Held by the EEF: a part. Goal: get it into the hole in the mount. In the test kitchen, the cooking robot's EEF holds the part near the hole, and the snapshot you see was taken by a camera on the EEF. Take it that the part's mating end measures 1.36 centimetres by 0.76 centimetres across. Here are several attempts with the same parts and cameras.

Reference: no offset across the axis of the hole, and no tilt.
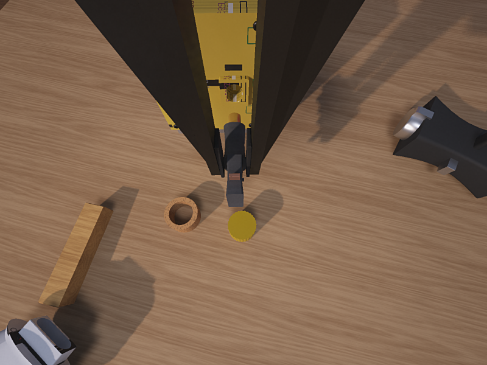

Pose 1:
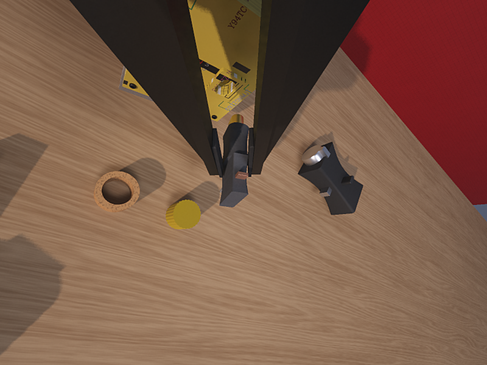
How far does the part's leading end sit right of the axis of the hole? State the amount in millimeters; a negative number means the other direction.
8.0
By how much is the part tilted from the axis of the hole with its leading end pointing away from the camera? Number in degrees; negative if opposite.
8
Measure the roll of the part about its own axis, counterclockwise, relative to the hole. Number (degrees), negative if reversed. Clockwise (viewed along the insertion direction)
15
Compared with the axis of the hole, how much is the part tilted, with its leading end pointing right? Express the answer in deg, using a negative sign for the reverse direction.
0

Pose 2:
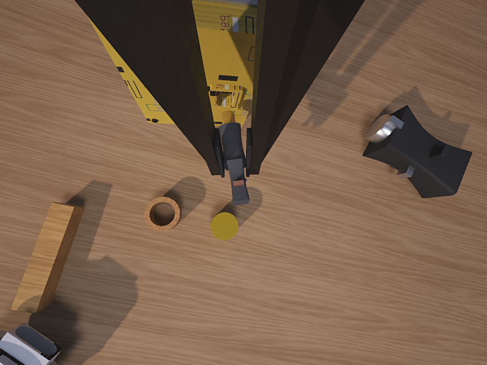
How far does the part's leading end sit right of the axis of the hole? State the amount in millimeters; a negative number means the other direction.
1.6
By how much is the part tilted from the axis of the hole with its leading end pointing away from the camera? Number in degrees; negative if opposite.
2
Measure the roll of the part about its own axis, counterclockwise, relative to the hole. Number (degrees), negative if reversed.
9
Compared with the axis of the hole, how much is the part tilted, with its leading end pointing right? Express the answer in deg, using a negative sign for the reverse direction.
-7

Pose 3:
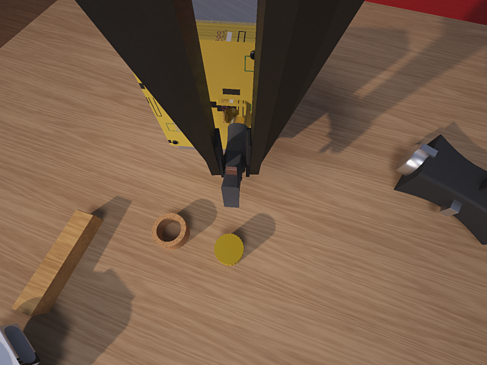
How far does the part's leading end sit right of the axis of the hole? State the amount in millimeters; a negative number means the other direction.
5.2
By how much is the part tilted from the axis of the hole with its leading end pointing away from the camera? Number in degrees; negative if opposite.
4
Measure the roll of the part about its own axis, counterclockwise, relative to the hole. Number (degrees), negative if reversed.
0
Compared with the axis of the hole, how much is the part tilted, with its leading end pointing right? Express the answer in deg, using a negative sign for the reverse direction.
0

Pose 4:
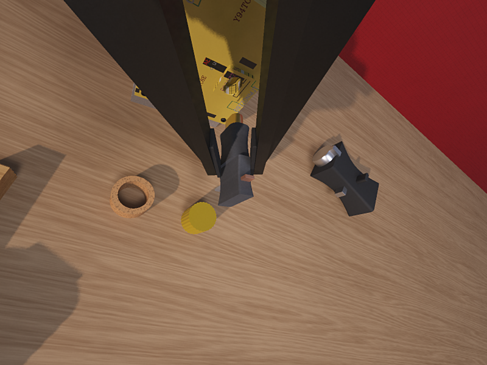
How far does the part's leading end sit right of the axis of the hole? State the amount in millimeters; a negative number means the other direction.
0.6
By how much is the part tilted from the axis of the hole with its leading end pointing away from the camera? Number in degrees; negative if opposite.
0
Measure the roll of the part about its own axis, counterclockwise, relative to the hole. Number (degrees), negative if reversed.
0
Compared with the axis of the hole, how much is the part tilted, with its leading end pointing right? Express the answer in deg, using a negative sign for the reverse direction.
0

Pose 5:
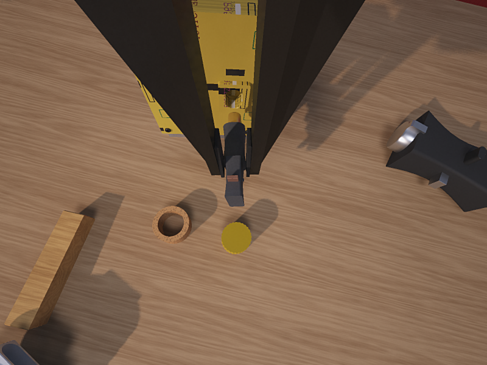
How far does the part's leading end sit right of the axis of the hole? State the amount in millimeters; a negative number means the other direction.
0.5
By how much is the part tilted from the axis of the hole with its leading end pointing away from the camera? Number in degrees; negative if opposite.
-2
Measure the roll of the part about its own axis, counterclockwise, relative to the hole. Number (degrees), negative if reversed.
8
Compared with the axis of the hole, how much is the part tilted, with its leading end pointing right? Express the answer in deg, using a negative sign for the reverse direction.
0

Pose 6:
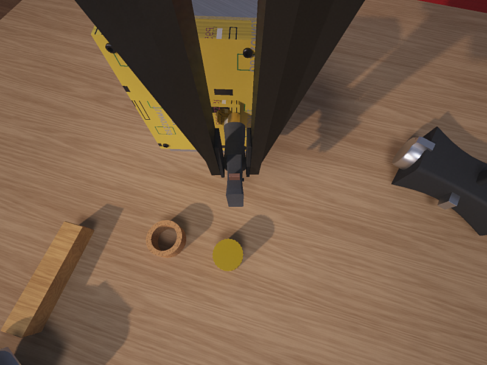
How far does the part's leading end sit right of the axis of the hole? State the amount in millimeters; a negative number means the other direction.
5.8
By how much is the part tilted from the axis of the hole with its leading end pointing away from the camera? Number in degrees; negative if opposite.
-2
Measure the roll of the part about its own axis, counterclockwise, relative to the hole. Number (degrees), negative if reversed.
1
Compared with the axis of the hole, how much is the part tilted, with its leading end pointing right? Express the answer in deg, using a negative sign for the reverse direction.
-3

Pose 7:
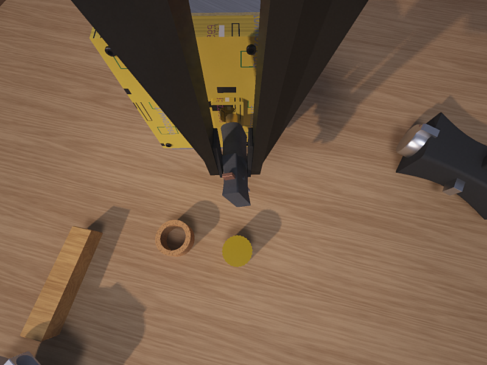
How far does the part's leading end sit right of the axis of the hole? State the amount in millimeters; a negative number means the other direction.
3.1
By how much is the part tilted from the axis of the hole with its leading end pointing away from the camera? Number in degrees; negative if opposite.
2
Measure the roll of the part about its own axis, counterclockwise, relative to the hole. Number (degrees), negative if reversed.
16
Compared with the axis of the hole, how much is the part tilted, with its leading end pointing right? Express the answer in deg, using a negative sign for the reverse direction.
-2
